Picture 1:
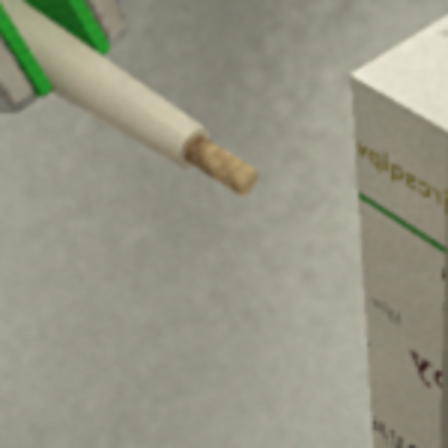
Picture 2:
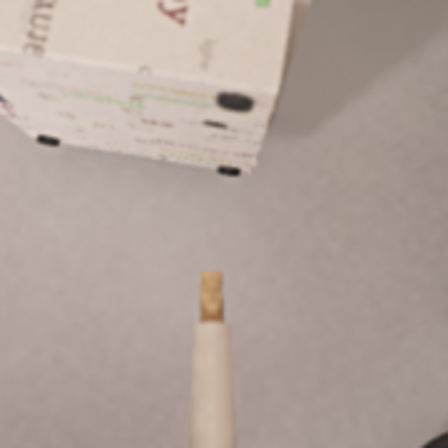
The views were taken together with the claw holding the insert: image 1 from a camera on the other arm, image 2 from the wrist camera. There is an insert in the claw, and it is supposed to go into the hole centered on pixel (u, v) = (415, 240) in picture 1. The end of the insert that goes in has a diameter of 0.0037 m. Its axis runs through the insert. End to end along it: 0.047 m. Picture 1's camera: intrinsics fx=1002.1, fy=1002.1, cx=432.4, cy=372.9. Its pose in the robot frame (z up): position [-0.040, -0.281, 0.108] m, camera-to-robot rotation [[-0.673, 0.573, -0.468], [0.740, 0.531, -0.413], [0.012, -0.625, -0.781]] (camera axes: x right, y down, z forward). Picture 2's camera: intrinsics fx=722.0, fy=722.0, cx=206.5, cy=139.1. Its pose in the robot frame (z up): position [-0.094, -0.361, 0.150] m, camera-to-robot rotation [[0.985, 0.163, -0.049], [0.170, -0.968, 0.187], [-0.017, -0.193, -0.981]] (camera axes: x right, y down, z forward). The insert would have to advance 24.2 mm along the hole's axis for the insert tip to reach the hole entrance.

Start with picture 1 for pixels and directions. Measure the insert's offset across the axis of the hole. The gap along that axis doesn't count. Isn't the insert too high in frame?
No

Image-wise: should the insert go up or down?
Up

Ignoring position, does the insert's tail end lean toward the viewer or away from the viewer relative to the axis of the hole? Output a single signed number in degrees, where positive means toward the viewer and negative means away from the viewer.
14.8

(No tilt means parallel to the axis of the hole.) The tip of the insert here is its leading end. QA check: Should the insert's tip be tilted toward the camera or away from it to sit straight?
The tip should be tilted 14.8° toward the camera.

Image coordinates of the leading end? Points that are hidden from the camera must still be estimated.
(249, 183)

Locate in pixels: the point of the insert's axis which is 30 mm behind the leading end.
(60, 63)

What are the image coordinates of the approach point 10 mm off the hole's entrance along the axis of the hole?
(351, 198)

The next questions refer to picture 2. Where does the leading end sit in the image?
(212, 272)

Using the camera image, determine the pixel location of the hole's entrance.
(215, 124)

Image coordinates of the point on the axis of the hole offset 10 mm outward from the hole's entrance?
(205, 183)

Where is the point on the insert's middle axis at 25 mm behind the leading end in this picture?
(212, 435)

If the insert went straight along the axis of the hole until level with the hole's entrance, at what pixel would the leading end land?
(235, 132)

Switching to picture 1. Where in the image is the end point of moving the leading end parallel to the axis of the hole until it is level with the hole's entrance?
(393, 281)
